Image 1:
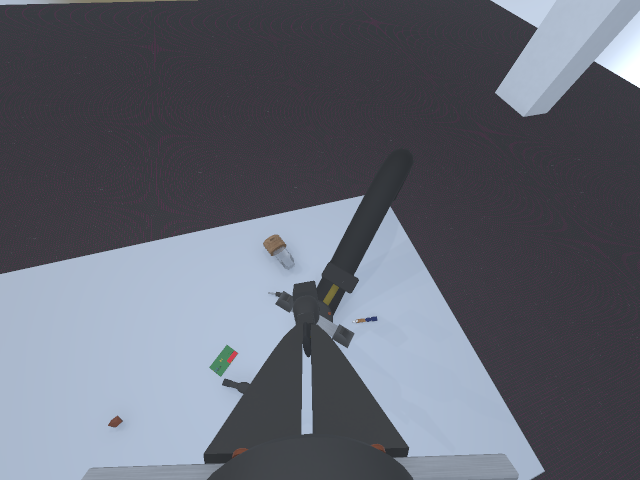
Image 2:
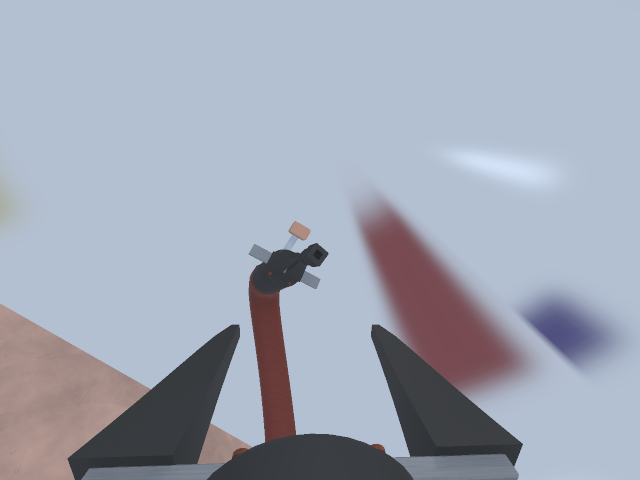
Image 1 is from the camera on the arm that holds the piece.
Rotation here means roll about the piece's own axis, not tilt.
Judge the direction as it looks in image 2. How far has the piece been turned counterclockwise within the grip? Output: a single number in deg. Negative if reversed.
-11

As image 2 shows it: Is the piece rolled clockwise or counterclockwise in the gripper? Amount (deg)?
11° clockwise

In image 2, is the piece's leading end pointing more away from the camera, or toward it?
Toward
